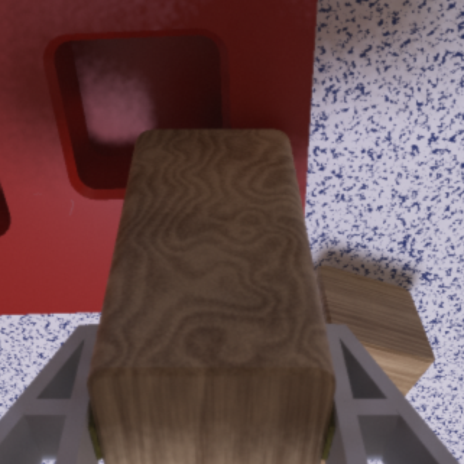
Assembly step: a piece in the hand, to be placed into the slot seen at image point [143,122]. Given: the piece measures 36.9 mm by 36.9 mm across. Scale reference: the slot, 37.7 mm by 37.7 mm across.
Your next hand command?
Turn the piece 2.5° counterclockwise, as seen from its rear end. Shift the piece 18.9 mm left and 16.1 mm towards the camera. Then guide it straight in.

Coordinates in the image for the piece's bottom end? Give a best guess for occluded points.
[213, 194]

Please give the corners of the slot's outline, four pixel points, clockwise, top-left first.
[47, 44], [219, 36], [224, 188], [79, 194]

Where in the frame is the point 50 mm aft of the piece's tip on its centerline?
[212, 335]

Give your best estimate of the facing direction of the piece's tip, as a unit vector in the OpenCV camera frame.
[0.00, -0.66, 0.75]

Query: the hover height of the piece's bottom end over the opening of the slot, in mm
2.2 mm

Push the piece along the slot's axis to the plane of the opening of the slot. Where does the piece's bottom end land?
[213, 190]

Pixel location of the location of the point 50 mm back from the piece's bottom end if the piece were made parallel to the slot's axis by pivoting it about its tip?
[211, 328]
